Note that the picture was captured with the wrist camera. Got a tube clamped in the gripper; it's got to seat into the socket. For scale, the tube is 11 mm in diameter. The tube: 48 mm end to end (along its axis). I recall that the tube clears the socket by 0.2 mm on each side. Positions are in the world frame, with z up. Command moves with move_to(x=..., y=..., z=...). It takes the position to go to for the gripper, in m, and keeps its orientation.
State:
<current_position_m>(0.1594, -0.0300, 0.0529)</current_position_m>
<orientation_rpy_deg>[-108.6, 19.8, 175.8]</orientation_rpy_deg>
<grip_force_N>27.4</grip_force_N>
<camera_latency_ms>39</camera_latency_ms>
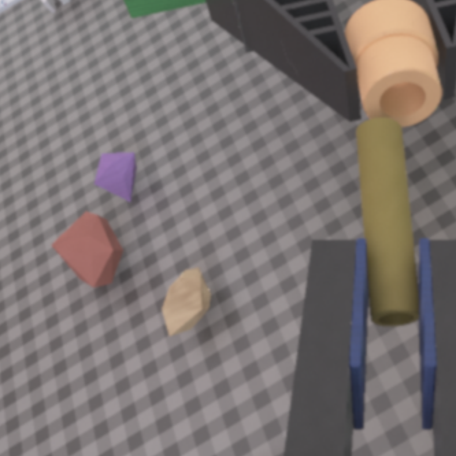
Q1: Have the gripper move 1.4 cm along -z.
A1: move_to(x=0.1594, y=-0.0300, z=0.0389)
